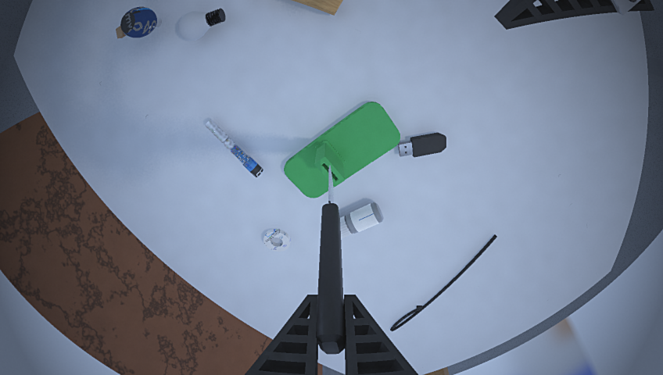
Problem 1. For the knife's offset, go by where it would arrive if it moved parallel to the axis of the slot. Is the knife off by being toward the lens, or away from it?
Toward the lens, 4.6 mm.
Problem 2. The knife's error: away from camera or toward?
Toward the camera.
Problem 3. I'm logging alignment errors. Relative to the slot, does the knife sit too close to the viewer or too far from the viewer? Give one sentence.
It sits too close to the viewer.
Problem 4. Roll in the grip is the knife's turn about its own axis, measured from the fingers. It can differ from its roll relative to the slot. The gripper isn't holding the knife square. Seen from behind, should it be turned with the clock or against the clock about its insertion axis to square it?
It should be turned with the clock.
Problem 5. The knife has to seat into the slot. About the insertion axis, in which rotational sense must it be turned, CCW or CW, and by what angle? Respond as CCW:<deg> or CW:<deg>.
CCW:30
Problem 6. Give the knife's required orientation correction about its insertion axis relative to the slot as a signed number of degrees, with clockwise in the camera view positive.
-30°
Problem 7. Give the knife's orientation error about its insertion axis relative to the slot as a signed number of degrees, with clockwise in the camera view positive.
30°
